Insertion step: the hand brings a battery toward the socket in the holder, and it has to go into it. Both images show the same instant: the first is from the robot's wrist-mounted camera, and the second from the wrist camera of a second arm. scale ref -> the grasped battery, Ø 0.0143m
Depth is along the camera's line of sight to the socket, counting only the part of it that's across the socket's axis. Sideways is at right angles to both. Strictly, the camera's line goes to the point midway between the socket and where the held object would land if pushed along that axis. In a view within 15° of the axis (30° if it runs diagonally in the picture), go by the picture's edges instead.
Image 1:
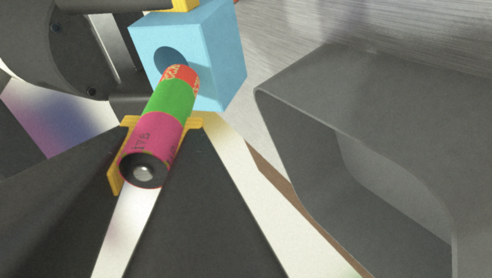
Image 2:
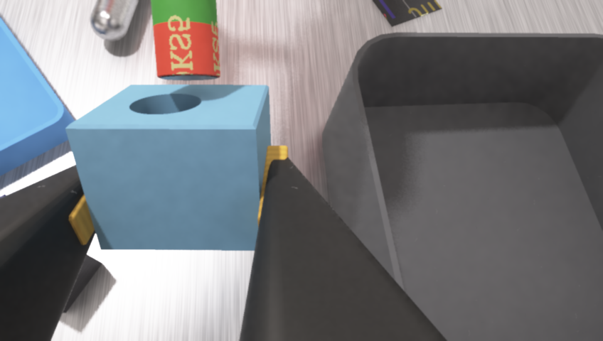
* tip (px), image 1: [181, 81]
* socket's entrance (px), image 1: [171, 64]
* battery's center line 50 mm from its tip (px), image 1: [143, 171]
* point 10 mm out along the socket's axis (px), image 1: [157, 78]
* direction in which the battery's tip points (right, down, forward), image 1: [0.04, -0.61, 0.79]
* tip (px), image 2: [189, 78]
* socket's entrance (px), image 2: [166, 103]
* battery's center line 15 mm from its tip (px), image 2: [184, 11]
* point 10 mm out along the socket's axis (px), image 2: [158, 58]
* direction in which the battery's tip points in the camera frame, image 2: [0.03, 0.99, 0.15]
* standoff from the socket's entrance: 4.4 mm
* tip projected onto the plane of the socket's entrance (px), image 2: [191, 96]
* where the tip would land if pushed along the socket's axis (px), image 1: [186, 75]

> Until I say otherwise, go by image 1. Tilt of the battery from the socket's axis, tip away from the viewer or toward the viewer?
away

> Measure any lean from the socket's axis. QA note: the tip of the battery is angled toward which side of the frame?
Left

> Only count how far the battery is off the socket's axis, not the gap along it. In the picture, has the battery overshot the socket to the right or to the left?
It has overshot to the right.

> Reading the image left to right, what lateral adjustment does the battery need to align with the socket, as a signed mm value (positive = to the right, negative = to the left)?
-6.8 mm
